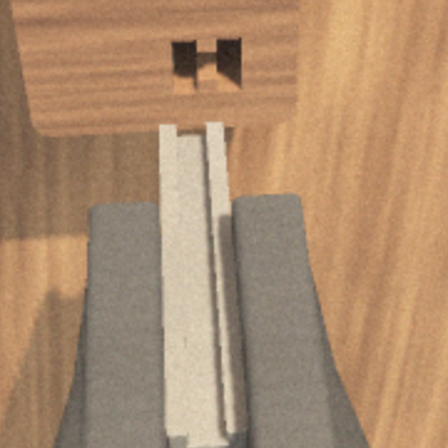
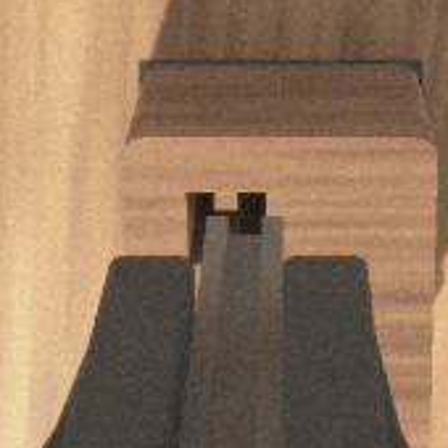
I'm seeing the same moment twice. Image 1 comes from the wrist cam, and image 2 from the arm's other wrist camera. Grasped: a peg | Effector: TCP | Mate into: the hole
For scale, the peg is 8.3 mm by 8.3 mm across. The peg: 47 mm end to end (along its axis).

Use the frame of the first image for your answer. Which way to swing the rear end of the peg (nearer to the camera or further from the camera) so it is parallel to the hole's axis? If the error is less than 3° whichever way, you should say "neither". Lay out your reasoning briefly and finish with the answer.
If it were straight, the peg would be seen about 45° from end-on
It's seen about 43° from end-on
Its rear end leans 45 - 43 = 2° nearer to the camera, so its tip points further from the camera
So: neither
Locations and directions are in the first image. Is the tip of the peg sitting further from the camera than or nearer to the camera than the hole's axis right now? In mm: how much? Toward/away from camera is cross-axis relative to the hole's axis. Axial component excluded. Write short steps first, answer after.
The first image: tip at [192, 145], hole at [207, 66]
The second image: tip at [245, 248], hole at [226, 228]
Let g be the gap along the axis, d the offset away from the first image's camera, and s the offset to the right in the first image
s ≈ -2.7 mm
In the first image it looks 10.2 mm out along the axis: 0.66 g + 0.75 d + 0.01 s = 10.2
In the second image it looks 1.9 mm out along the axis: 0.47 g - 0.88 d + 0.1 s = 1.9
Solving: g = 11.4 mm, d = 3.6 mm
So: 3.6 mm further
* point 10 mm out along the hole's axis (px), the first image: [210, 116]
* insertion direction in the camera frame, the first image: [-0.06, -0.68, 0.73]
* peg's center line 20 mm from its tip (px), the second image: [238, 359]
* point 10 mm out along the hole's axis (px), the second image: [222, 272]
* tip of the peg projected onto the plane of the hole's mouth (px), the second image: [248, 200]
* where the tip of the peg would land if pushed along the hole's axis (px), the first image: [188, 87]
